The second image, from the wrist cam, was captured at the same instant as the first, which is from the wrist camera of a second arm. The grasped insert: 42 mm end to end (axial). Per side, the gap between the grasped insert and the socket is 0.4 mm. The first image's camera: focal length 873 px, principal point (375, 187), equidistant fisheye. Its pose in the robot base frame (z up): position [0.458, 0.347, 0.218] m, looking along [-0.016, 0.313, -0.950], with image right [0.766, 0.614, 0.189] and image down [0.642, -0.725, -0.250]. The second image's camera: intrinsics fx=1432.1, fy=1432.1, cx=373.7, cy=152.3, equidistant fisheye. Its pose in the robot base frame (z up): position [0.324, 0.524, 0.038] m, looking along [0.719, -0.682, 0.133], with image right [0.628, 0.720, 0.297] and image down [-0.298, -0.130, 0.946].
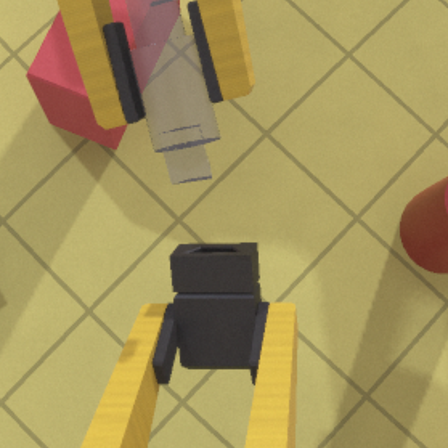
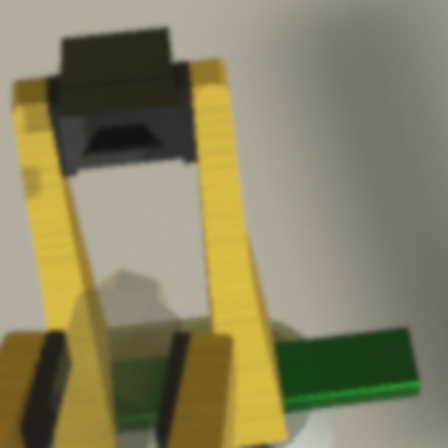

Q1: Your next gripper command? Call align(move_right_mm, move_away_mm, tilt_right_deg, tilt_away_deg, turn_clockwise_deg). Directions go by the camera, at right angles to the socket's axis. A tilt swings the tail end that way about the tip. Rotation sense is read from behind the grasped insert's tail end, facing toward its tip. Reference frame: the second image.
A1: align(-0.8, -11.6, 11, -1, -21)

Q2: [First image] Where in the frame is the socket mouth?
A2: (214, 249)

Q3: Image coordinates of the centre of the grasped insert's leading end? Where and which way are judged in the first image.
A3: (196, 179)

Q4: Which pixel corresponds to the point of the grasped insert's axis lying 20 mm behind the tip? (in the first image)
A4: (167, 69)

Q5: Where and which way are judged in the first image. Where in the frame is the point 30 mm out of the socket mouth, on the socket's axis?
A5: (203, 94)

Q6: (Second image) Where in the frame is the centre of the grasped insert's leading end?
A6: (137, 282)

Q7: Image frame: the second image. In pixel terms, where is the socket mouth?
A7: (121, 138)

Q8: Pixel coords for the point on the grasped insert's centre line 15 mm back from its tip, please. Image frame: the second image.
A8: (119, 360)

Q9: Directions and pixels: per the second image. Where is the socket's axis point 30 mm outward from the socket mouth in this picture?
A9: (129, 274)

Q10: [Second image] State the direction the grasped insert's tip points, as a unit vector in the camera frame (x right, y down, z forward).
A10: [0.01, -0.55, 0.83]

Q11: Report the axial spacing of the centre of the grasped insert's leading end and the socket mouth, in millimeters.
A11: 16.3

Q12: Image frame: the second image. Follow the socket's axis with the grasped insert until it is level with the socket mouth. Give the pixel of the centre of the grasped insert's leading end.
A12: (132, 210)

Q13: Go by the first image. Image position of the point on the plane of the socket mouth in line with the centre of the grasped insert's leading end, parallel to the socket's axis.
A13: (202, 267)

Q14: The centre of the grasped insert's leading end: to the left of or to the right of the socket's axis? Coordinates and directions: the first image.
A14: Left

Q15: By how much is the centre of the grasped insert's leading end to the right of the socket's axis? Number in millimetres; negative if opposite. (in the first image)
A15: -2.4

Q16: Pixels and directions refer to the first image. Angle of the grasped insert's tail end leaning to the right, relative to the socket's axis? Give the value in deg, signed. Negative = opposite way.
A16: -11

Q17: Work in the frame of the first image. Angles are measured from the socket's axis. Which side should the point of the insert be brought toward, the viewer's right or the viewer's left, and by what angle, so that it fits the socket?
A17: The viewer's left, 11°
